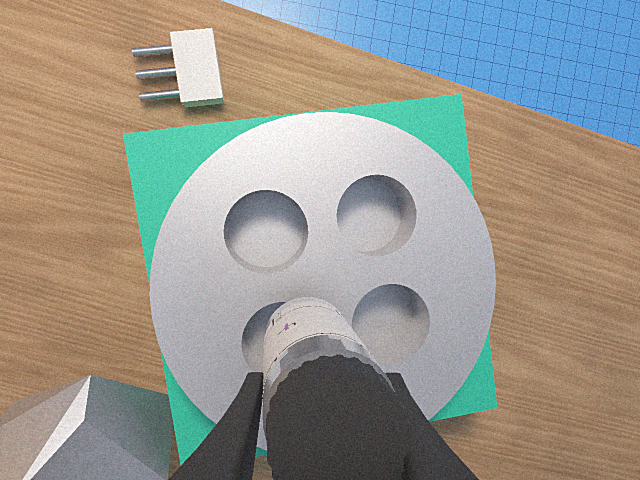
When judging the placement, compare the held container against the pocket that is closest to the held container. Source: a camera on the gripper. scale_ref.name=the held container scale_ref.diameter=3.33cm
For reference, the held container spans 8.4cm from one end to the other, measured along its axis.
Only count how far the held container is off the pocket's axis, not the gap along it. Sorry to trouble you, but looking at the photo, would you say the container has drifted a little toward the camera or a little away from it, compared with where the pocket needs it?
toward
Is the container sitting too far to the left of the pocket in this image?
No
